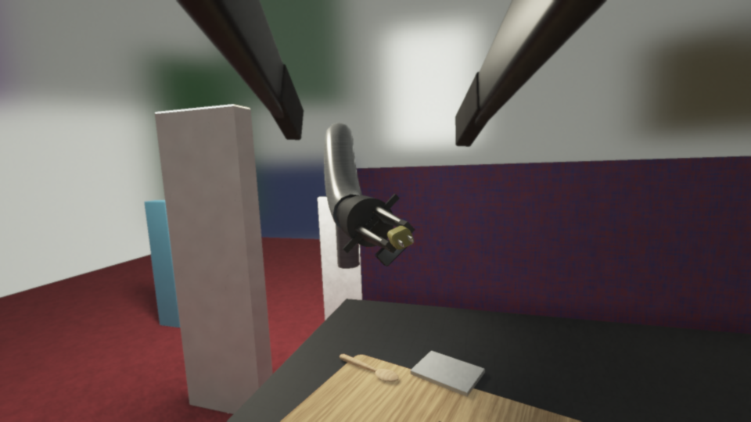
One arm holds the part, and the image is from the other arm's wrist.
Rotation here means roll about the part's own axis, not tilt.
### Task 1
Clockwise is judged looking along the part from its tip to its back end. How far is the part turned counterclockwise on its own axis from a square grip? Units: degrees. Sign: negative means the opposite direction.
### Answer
-21

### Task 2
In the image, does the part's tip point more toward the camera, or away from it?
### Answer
Toward

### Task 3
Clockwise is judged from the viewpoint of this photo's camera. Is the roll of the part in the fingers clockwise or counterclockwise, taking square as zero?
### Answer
Clockwise

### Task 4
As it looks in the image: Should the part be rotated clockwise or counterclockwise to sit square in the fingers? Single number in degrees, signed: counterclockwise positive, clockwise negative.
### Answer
21

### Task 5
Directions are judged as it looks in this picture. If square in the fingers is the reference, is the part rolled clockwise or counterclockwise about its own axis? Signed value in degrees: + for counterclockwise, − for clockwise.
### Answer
-21
